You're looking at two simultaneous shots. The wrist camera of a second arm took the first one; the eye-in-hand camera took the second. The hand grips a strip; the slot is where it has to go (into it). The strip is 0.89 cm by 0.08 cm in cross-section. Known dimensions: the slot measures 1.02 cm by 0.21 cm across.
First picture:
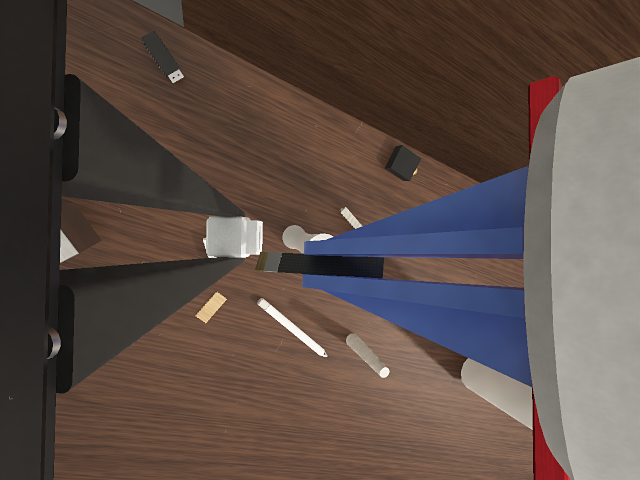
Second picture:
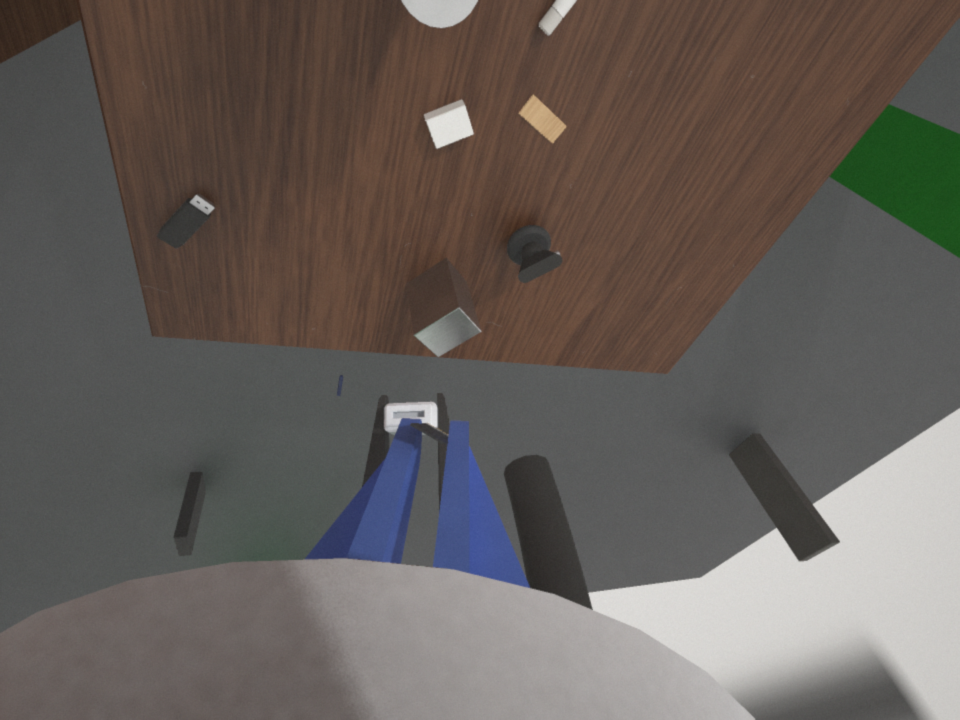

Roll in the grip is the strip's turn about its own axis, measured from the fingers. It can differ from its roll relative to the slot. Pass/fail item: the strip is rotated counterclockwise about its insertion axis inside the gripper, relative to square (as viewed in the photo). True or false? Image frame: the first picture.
False
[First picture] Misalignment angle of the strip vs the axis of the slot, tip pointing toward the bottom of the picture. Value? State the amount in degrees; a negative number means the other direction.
-1
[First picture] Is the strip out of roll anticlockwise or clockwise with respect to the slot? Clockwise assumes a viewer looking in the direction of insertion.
Clockwise
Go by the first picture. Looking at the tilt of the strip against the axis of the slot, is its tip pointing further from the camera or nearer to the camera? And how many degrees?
Further, 6°
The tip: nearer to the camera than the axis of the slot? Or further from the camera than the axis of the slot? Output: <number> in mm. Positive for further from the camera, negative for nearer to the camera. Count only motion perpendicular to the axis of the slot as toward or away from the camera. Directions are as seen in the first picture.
-5.5
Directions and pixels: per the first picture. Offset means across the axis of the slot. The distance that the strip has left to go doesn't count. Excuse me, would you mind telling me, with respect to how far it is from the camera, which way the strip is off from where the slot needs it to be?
Too near the camera
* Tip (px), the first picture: [258, 261]
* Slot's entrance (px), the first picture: [260, 237]
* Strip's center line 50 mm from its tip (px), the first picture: [378, 267]
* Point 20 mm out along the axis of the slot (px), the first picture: [304, 238]
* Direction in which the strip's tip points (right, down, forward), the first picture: [-0.96, -0.03, 0.28]
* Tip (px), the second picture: [439, 430]
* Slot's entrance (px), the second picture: [408, 414]
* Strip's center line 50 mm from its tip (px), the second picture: [429, 434]
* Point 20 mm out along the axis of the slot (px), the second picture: [399, 405]
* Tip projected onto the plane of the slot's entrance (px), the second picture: [439, 431]
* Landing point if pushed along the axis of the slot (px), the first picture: [254, 261]
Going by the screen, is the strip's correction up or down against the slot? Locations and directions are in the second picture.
The correction is up on the screen.
